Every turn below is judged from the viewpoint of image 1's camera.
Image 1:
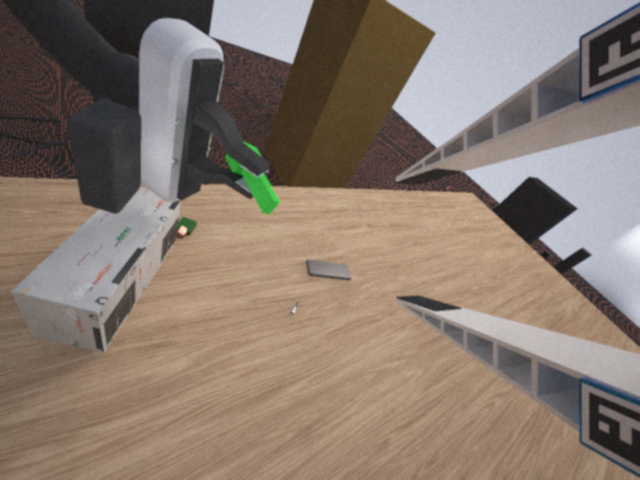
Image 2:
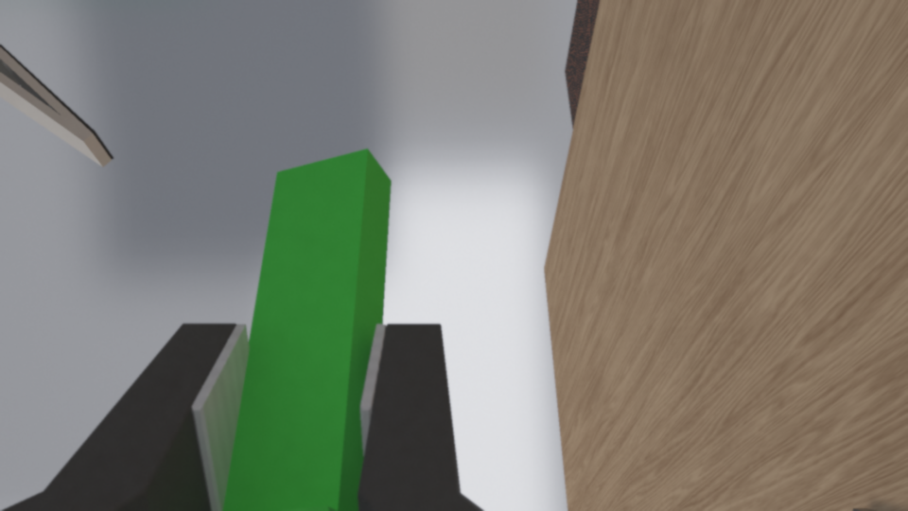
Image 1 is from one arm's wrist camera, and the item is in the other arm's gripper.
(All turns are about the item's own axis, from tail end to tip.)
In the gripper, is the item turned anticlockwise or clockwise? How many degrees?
Clockwise, 20.8 deg
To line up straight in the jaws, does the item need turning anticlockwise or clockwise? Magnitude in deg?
Anticlockwise, 20.8 deg
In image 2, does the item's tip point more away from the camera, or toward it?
Away
